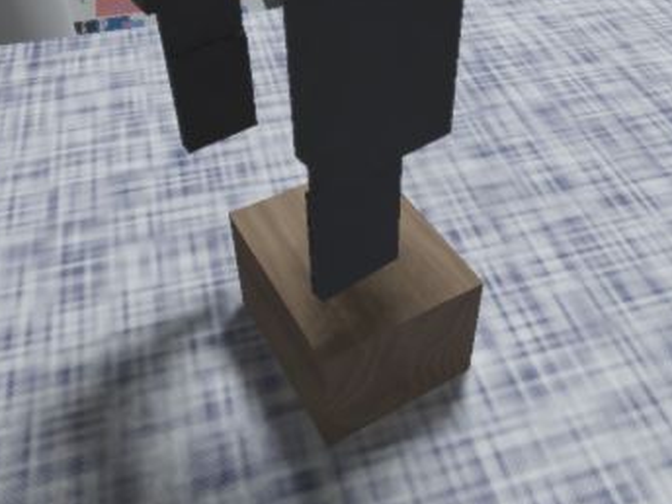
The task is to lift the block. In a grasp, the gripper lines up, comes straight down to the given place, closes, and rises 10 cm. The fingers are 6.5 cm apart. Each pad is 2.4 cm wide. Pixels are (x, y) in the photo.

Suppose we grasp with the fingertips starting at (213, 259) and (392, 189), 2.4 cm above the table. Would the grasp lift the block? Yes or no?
Yes
